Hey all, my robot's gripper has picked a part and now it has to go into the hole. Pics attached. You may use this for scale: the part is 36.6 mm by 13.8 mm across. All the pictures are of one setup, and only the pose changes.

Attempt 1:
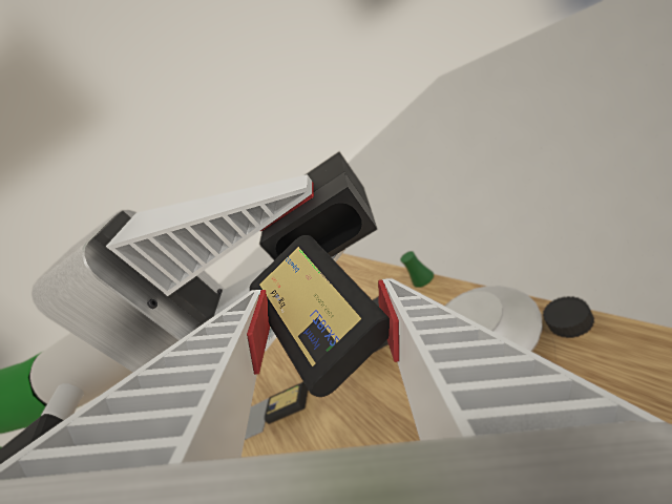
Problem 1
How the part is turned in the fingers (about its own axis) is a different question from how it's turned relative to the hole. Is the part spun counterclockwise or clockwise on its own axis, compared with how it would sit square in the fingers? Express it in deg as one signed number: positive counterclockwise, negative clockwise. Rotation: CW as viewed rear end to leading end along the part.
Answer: 30
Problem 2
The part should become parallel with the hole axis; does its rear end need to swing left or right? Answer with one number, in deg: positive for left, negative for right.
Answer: 28
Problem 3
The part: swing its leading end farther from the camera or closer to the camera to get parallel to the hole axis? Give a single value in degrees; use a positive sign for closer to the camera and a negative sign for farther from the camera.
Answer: -2
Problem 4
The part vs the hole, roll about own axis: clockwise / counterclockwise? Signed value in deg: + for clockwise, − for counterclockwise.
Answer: -1
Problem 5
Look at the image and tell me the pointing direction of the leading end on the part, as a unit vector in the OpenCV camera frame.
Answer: [-0.52, -0.52, 0.68]
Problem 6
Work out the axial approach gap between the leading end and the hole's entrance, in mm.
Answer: 7.3 mm

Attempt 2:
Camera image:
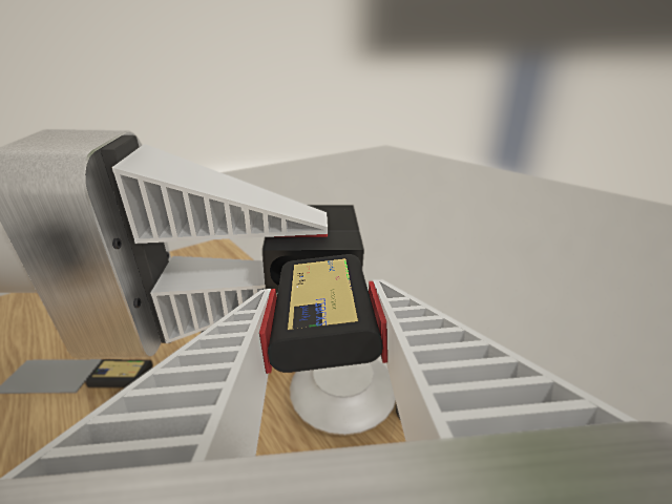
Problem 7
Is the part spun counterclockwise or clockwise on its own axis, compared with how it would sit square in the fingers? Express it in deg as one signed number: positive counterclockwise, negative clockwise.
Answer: 2
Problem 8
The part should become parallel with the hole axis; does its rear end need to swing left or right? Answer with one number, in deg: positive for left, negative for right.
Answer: 0
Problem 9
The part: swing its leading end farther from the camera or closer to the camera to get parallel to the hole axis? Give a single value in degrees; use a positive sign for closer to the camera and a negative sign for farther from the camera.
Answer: 8
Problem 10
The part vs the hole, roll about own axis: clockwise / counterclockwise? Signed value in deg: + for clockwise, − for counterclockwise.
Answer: -7
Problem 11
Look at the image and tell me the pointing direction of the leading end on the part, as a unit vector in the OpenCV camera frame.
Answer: [-0.06, -0.41, 0.91]
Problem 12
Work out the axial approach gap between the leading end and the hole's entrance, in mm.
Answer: 6.6 mm

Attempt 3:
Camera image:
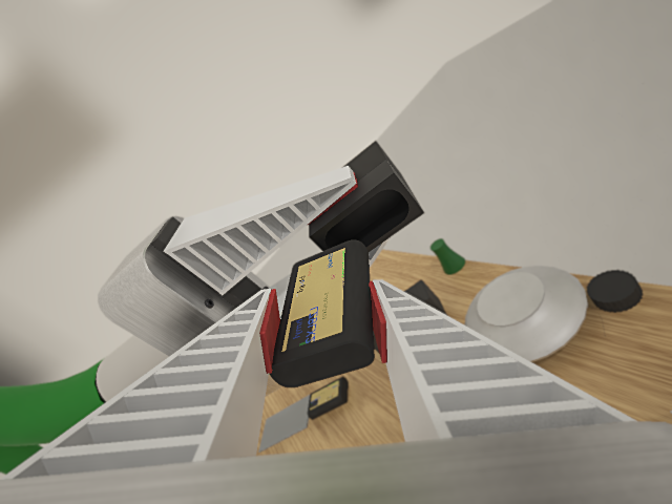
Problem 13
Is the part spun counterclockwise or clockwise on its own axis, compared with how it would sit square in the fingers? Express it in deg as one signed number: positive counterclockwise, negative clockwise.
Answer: 25
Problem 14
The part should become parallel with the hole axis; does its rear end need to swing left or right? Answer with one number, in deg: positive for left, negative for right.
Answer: -6
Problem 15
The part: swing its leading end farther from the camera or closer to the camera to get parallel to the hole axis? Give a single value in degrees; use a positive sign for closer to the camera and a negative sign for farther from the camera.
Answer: -2
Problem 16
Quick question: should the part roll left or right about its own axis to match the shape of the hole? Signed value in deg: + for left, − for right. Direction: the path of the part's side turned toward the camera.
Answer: 11
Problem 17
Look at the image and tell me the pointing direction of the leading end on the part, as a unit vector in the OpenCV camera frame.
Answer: [0.04, -0.58, 0.82]
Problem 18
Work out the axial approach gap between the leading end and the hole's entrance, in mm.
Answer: 8.0 mm

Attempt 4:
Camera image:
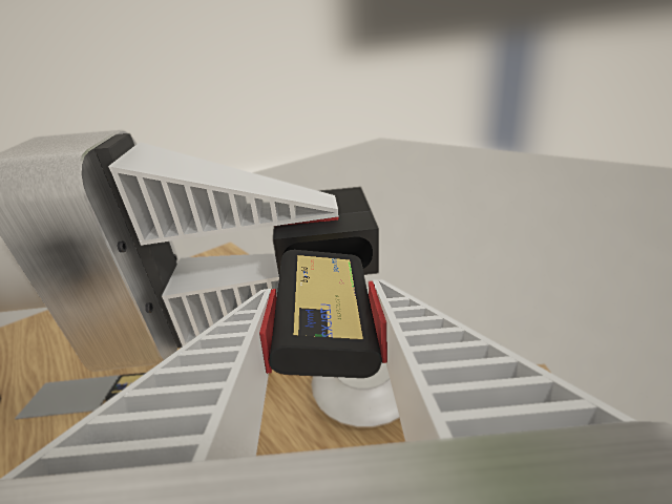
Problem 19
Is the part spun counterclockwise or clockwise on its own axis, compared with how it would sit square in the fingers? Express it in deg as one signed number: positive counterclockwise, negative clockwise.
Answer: -12
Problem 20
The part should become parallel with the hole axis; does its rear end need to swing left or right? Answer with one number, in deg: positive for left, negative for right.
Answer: -2
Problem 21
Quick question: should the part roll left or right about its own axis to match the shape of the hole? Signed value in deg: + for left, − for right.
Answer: 12
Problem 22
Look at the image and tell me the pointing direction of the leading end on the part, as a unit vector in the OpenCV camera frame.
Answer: [-0.06, -0.54, 0.84]
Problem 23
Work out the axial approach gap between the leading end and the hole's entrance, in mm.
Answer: 3.4 mm

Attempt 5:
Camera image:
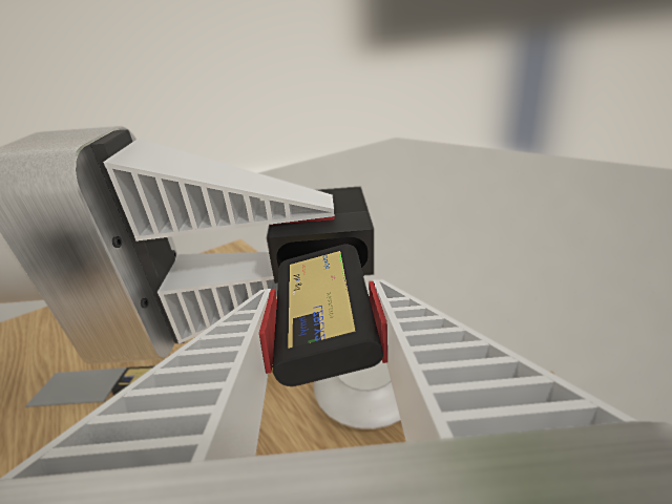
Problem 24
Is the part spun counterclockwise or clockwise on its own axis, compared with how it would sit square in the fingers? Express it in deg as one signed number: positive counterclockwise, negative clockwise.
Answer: 12
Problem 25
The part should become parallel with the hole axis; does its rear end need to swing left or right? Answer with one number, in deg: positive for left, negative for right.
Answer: 2
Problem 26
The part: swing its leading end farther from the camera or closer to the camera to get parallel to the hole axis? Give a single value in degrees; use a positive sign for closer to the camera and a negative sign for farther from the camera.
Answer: -1
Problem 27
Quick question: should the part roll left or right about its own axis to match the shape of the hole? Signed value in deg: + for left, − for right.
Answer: -12
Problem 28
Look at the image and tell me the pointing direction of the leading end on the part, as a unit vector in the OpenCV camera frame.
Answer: [-0.09, -0.55, 0.83]
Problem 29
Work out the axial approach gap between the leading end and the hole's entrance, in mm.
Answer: 2.2 mm

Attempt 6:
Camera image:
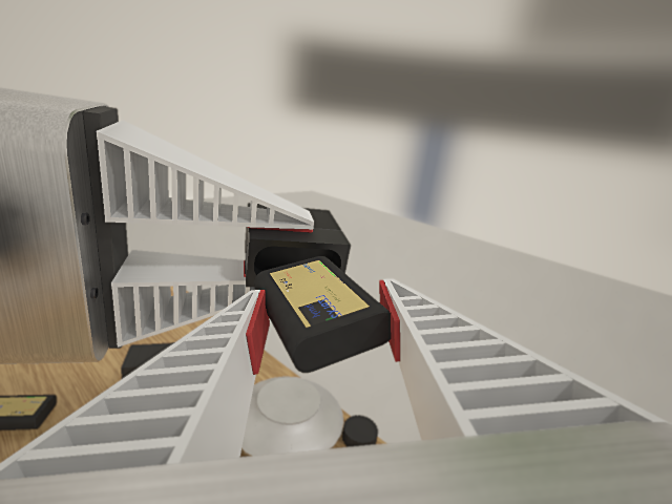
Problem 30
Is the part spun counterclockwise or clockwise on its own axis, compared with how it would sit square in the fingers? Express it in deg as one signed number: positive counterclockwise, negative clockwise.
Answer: 2
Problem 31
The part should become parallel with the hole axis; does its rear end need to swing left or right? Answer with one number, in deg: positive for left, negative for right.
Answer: 12
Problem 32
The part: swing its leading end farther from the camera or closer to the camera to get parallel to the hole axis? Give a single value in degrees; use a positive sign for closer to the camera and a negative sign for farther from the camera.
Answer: 4
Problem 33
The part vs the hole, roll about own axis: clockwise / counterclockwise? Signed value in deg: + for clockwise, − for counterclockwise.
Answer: -14
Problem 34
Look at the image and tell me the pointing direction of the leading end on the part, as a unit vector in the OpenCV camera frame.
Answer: [-0.40, -0.31, 0.86]
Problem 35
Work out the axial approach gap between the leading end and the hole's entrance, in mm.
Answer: 7.4 mm

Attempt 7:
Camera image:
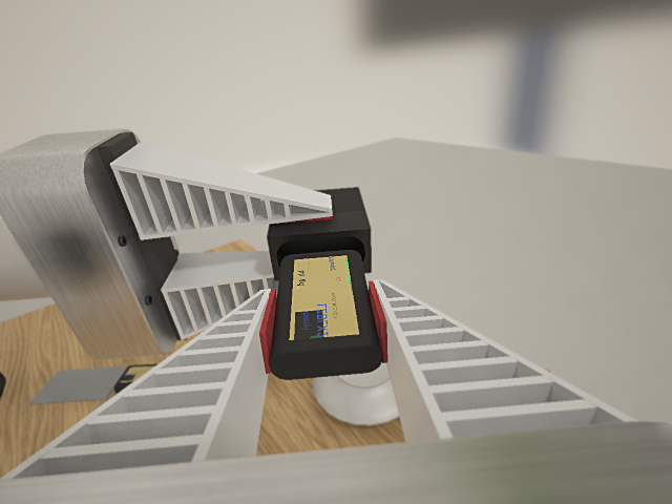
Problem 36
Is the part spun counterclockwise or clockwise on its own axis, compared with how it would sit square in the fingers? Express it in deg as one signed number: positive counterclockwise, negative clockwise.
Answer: 0
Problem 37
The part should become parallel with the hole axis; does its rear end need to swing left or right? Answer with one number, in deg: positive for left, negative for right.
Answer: 0
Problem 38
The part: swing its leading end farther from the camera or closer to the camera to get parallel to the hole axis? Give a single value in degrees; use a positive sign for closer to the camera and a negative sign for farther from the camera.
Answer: 0
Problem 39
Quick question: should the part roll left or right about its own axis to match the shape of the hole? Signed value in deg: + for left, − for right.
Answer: 0
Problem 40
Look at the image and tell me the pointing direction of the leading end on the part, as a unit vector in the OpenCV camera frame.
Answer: [-0.06, -0.54, 0.84]
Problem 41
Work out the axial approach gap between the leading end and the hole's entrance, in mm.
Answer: 7.0 mm

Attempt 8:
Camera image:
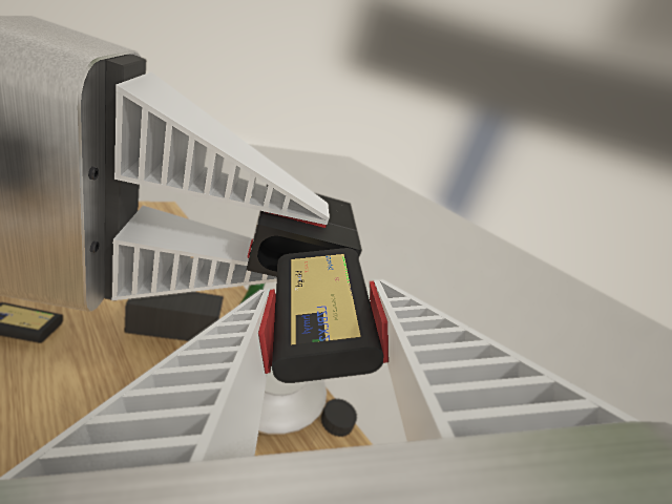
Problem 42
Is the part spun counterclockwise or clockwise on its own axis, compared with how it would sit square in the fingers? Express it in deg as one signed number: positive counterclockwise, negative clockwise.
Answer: 0
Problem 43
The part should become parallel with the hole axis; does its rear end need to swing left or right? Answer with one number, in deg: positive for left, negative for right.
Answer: 2
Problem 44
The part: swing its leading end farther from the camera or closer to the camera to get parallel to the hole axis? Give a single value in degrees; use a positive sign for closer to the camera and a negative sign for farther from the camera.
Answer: -2
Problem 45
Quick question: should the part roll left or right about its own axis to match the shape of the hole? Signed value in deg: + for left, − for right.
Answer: -22
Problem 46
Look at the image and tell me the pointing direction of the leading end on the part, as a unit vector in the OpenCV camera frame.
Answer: [-0.10, -0.57, 0.81]
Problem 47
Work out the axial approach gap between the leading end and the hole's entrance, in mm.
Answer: 1.3 mm
